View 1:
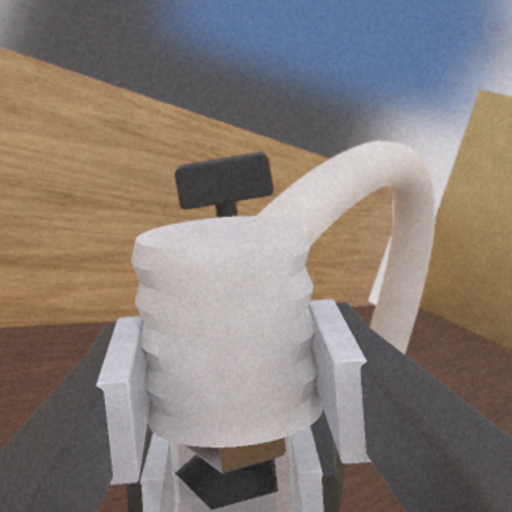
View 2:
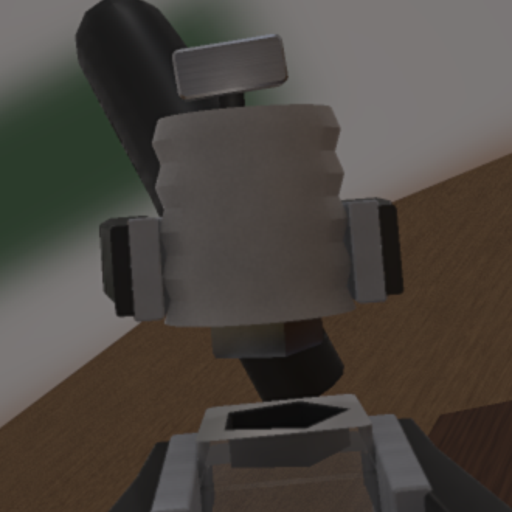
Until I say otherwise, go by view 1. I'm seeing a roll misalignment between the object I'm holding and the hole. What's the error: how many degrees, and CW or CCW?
2° CCW
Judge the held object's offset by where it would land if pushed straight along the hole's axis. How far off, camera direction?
8.8 mm too close to the camera.
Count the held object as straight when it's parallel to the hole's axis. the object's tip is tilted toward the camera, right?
yes
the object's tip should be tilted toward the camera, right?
no
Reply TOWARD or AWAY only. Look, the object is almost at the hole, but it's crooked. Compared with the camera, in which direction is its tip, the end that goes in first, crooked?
TOWARD
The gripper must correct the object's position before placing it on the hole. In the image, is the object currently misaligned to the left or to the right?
To the right
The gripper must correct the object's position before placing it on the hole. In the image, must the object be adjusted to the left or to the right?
To the left
